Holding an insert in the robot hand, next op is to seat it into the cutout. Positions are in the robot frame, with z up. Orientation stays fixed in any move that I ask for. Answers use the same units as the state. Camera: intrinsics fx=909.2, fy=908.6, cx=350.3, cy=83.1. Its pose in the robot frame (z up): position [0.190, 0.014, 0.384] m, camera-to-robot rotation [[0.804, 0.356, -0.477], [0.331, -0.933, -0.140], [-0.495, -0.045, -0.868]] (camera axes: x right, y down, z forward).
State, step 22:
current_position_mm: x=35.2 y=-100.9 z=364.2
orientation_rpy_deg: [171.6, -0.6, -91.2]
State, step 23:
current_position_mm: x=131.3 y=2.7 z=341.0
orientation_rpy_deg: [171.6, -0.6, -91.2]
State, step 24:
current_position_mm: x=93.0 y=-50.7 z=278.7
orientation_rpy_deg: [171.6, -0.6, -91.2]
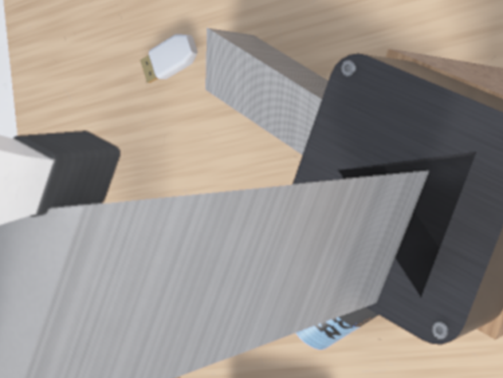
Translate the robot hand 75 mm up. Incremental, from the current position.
x=0.0 y=0.0 z=75.0
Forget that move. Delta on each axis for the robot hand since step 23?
x=-38.3 y=-53.4 z=-62.3
